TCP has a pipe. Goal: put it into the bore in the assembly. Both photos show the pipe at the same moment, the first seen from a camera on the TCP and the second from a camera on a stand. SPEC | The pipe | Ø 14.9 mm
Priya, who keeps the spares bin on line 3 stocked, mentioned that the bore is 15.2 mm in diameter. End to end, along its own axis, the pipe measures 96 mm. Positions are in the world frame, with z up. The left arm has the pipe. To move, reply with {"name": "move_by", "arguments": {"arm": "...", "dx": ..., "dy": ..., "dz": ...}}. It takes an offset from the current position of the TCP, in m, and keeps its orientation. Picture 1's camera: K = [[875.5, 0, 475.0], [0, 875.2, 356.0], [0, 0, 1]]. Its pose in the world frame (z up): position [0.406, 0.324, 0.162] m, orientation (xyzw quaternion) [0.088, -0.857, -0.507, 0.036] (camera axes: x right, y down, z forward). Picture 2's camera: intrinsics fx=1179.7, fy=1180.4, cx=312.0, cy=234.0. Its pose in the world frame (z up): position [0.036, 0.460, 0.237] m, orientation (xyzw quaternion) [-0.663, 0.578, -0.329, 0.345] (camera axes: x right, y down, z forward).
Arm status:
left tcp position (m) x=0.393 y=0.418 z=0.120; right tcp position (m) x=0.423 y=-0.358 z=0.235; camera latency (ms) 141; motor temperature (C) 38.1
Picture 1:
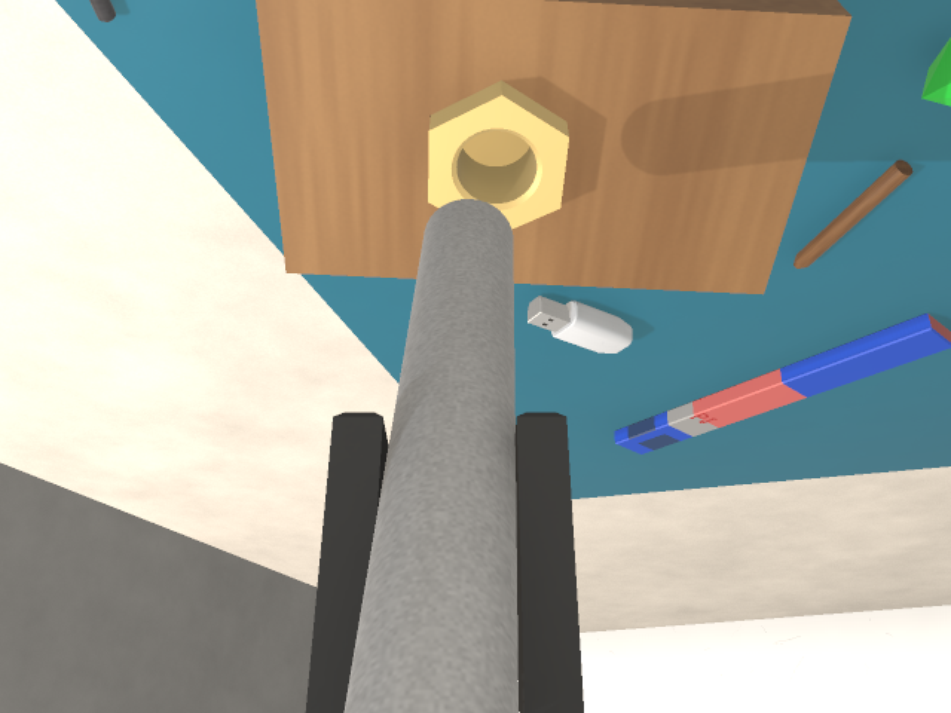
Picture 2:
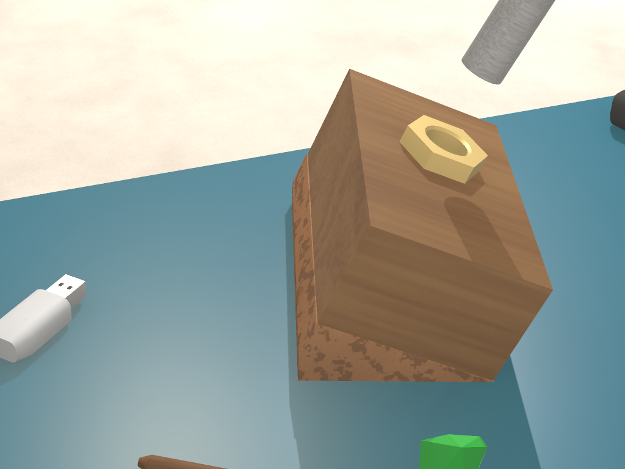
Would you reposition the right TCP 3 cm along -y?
{"name": "move_by", "arguments": {"arm": "right", "dx": 0.000, "dy": -0.030, "dz": 0.000}}
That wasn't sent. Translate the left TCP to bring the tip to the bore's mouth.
{"name": "move_by", "arguments": {"arm": "left", "dx": -0.006, "dy": 0.008, "dz": -0.023}}
